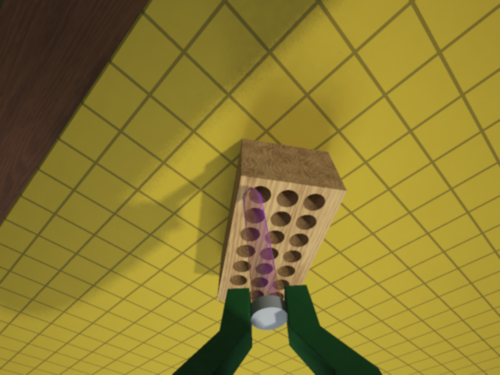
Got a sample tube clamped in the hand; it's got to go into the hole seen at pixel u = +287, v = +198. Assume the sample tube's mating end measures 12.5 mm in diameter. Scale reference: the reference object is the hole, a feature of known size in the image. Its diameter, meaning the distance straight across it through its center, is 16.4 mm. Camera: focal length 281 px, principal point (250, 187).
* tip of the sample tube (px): (250, 188)
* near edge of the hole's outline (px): (286, 190)
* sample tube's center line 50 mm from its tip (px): (257, 236)
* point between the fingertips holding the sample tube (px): (267, 297)
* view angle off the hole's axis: 39 degrees
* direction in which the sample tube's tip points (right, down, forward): [-0.07, -0.53, 0.85]
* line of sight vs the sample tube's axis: 32 degrees
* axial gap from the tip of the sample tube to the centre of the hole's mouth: 3.9 mm
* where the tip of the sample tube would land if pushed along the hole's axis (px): (250, 185)
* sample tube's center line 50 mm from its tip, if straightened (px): (252, 242)
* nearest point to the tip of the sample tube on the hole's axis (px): (288, 202)
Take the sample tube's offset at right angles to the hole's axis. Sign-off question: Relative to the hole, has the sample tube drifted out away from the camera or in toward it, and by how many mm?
In toward the camera, 15.7 mm
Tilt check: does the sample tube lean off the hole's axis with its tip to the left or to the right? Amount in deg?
left, 4 degrees
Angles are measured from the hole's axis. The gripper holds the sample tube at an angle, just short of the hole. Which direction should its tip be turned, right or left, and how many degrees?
Right, 4 degrees
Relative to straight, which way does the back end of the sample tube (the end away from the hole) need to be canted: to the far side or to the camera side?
Far side
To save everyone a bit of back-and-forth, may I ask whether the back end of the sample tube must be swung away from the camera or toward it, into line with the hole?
Away
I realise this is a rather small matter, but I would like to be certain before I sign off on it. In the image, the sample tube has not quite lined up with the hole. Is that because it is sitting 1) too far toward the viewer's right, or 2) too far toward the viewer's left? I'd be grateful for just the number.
2
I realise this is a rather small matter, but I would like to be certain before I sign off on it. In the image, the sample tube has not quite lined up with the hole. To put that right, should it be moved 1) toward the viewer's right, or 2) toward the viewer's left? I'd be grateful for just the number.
1
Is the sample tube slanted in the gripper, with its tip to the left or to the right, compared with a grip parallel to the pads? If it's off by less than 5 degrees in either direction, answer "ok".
ok
